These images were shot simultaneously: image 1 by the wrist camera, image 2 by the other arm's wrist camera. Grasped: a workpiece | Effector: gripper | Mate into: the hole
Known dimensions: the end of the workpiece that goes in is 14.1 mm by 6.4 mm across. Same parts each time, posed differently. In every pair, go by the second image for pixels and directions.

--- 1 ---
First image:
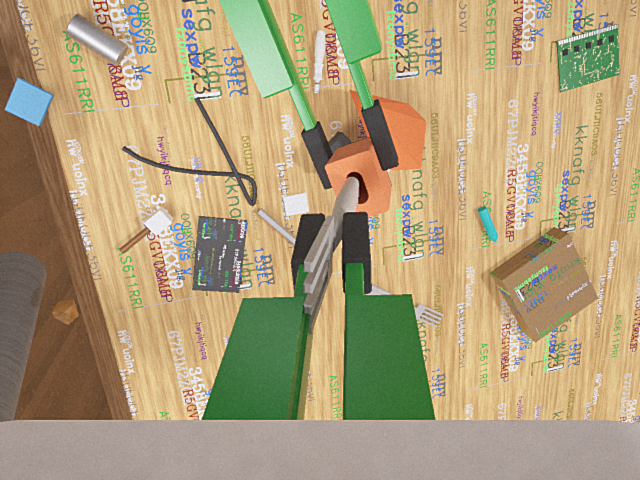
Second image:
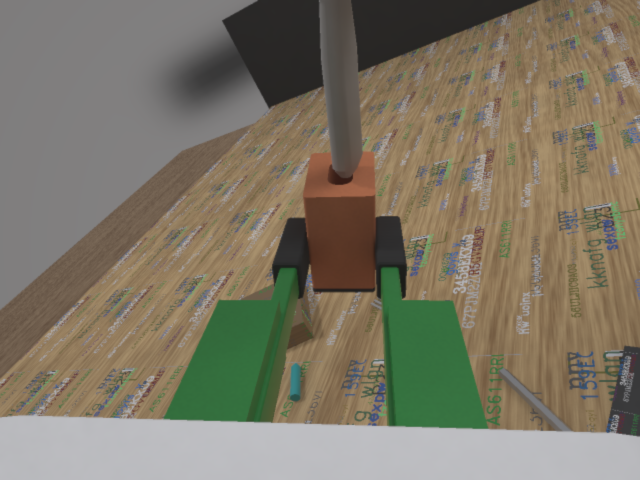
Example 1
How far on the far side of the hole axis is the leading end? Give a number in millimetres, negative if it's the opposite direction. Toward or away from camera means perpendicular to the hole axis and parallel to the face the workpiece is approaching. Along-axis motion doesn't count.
0.1
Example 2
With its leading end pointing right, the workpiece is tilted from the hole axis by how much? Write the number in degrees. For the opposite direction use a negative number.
2.1
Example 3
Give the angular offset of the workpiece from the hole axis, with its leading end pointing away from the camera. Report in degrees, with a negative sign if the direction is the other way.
2.7
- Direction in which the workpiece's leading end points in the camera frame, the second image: [0.11, 0.77, 0.63]

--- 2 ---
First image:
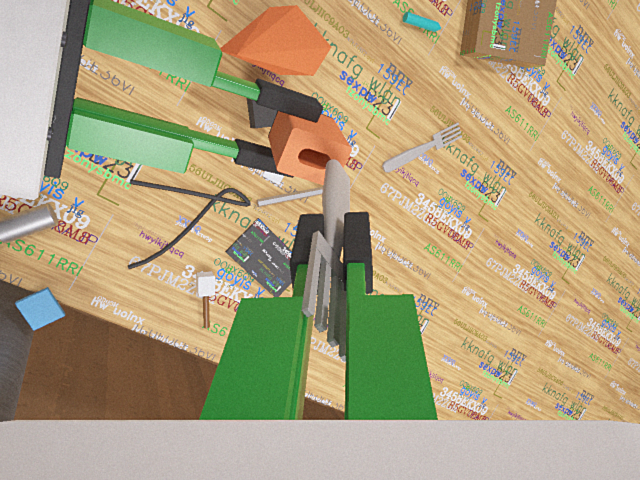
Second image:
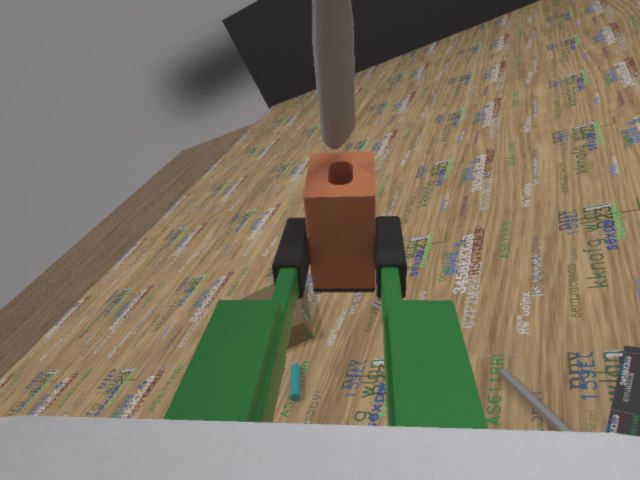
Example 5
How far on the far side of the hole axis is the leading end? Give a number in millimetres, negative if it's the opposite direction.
10.2
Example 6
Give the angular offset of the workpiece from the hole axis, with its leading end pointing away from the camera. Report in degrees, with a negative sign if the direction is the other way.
15.6
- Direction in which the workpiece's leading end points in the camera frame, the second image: [0.08, 0.61, 0.79]

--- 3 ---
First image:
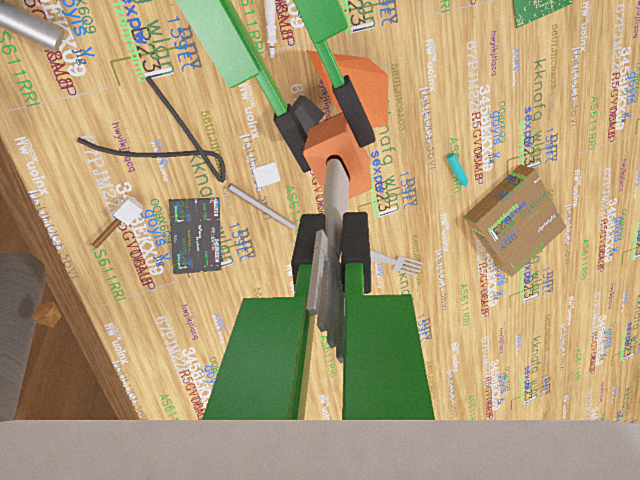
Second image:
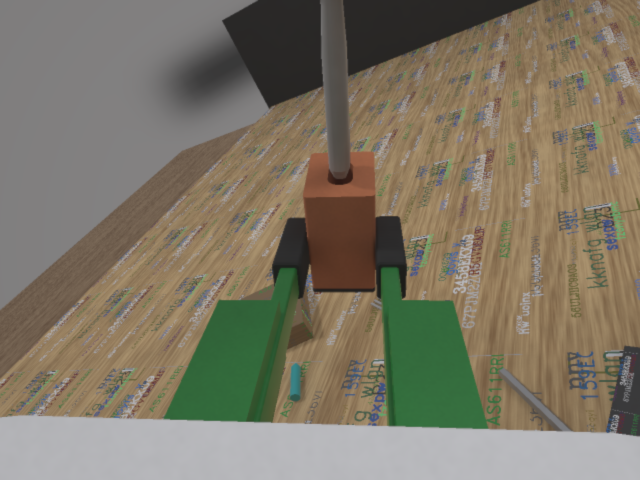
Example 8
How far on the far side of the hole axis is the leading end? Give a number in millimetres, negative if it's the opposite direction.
-0.2
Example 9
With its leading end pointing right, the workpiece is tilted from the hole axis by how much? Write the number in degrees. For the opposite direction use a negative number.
0.1
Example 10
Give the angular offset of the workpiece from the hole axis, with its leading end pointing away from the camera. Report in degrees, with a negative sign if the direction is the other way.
-0.1
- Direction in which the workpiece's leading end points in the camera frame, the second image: [0.07, 0.80, 0.59]

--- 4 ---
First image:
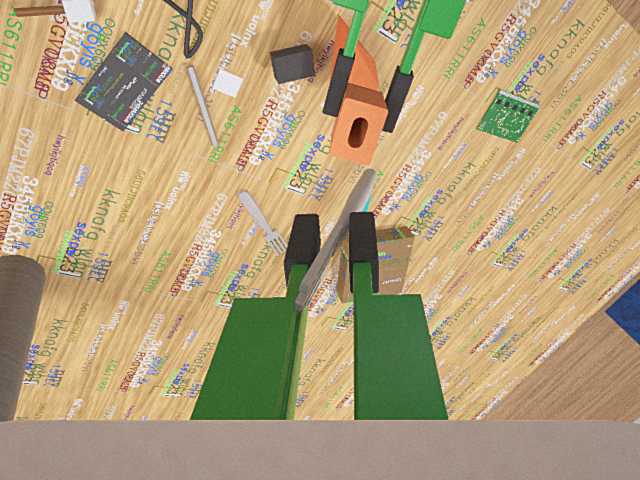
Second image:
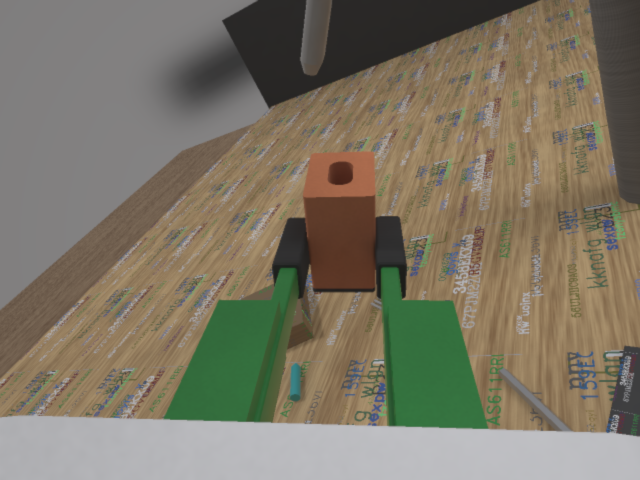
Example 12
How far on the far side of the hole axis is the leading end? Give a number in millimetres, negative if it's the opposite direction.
12.2
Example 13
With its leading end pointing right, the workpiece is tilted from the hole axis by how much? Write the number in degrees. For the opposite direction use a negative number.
-11.6
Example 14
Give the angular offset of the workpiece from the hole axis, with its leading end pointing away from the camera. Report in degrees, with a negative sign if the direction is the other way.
2.8
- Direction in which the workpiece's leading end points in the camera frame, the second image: [-0.13, 0.77, 0.62]

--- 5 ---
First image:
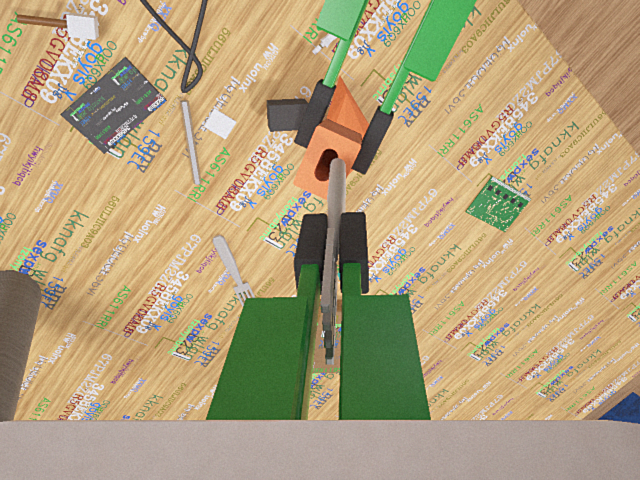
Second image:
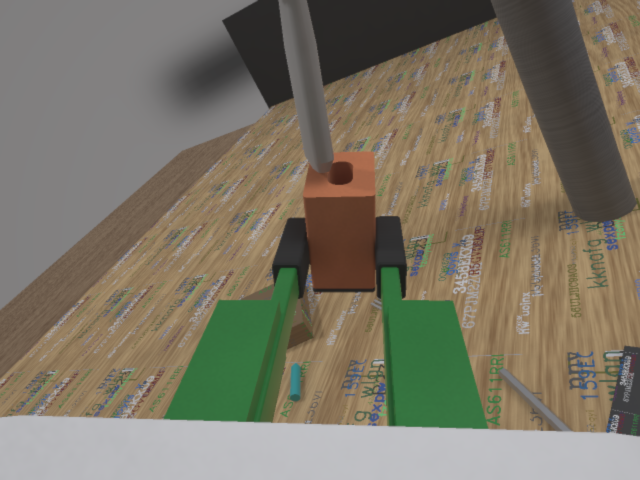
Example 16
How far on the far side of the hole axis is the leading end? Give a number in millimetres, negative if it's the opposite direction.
-0.1
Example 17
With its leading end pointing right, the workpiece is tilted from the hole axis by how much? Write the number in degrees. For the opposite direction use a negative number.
5.4
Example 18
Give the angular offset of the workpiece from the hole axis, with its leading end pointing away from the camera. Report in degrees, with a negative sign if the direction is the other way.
-8.5
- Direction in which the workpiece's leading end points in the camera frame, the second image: [0.16, 0.87, 0.46]
